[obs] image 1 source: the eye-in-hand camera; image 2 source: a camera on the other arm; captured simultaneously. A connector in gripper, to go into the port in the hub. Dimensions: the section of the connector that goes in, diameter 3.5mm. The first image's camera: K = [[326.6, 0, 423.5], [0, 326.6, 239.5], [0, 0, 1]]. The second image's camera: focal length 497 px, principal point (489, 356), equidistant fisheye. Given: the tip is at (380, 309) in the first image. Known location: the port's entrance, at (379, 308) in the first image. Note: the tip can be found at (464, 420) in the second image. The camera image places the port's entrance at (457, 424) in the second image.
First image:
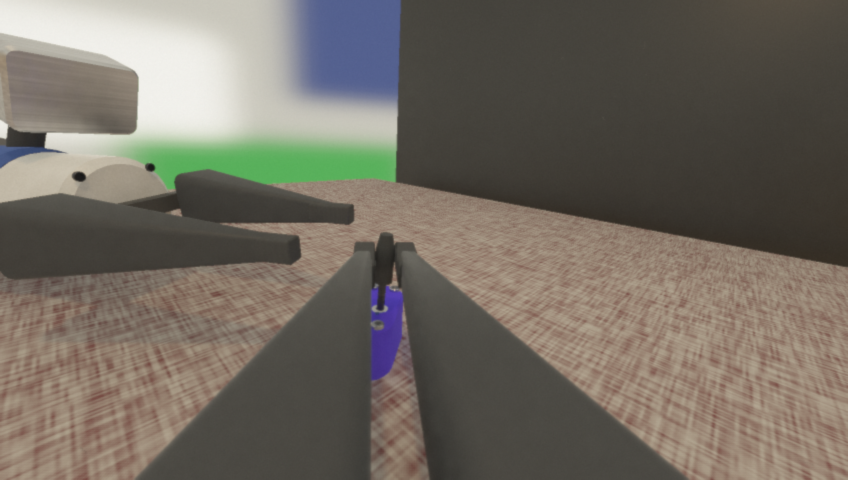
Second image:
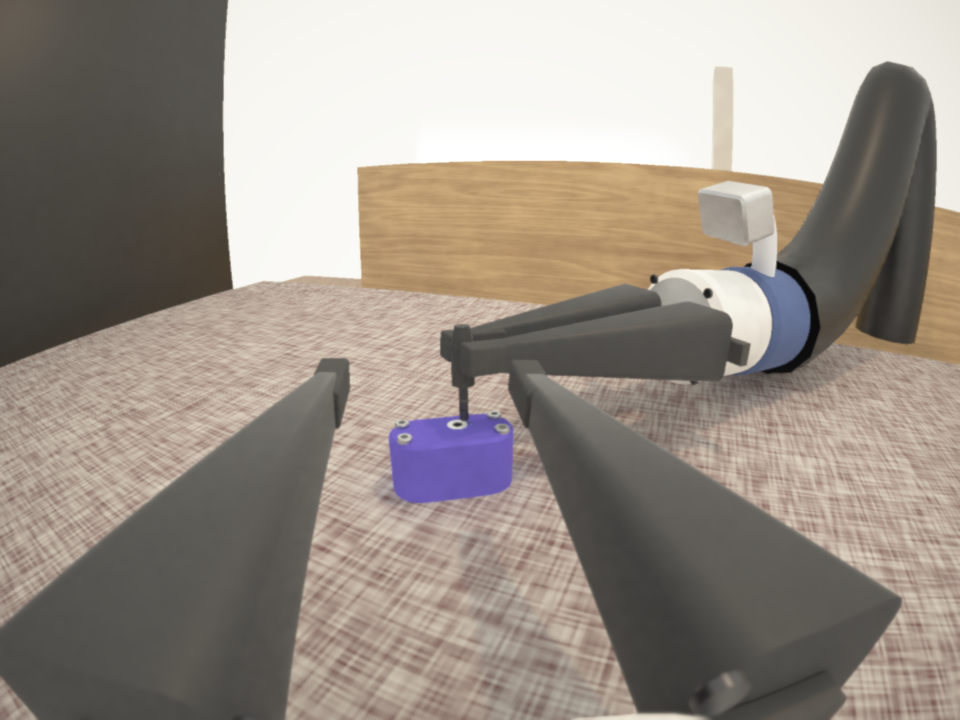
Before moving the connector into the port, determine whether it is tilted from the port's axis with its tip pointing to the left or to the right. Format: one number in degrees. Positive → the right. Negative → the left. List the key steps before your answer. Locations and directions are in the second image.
Tip at (464, 420)
30 mm back along its center line: (462, 341)
If it were straight, that would be at (462, 342)
The difference has a component of 0.7 px to the left
At about 2.88 px/mm, that's 0.7 / 2.88 = 0.2 mm
Its top leans asin(0.2 / 30) = 0° that way
Answer: 0

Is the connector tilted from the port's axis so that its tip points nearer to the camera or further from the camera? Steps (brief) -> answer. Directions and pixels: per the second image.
If it were straight, the connector would be seen about 63° from end-on
It's seen about 67° from end-on
Its top leans 67 - 63 = 4° further from the camera, so its tip points nearer to the camera
Answer: Nearer

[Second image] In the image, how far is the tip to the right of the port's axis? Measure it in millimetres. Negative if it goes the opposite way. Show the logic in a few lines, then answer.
Tip at (464, 420), port at (457, 424)
Gap along the axis ≈ 1.0 mm
Pushed straight in, it lands at (464, 422)
Its miss has a component of 6.9 px to the right
Scale that way ≈ 2.72 px/mm
Offset = 6.9 / 2.72 = 2.5 mm
Answer: 2.5

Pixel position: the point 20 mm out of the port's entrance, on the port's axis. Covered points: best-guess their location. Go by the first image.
(380, 267)

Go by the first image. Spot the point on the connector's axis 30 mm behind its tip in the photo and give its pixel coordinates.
(385, 246)

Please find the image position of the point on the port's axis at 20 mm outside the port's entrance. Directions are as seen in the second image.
(456, 373)

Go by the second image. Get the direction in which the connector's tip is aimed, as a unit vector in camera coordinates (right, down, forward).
[0.01, 0.96, 0.28]

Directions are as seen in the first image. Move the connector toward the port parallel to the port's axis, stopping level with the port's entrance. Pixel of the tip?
(380, 311)
